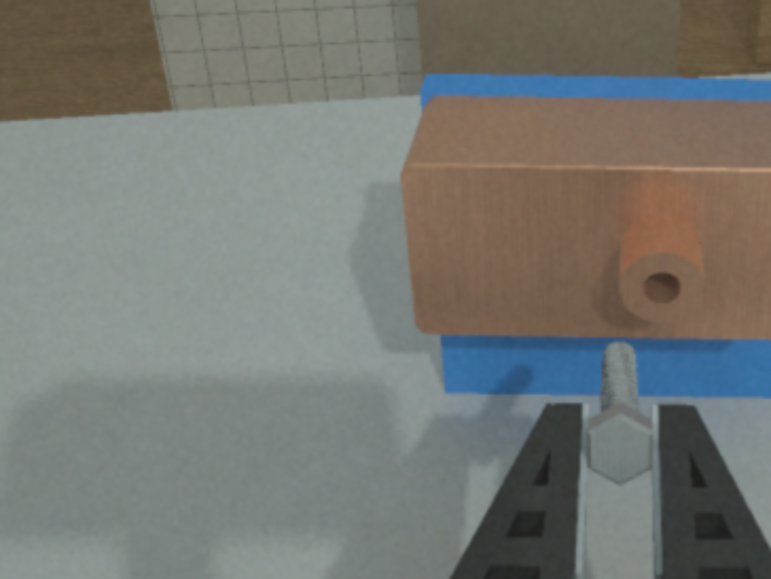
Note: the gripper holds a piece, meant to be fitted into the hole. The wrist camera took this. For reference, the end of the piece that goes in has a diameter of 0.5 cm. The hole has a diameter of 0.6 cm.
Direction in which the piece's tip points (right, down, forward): [-0.01, -0.16, 0.99]

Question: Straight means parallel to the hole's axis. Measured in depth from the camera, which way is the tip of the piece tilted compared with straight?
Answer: Away from the camera

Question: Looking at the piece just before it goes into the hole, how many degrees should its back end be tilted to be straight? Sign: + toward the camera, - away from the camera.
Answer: -21°
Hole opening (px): (662, 288)
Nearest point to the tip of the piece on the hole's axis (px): (664, 332)
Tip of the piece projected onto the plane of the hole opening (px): (619, 311)

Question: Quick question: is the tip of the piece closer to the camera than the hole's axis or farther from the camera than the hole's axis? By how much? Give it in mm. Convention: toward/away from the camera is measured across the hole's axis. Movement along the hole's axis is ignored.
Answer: Farther, 4.4 mm

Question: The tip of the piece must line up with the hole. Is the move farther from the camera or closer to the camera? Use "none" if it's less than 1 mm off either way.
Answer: Closer
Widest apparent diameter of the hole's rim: 38 px
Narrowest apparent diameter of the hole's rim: 31 px
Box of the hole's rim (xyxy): [643, 272, 681, 303]
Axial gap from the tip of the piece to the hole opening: 11.2 mm
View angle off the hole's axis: 36°
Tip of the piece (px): (618, 357)
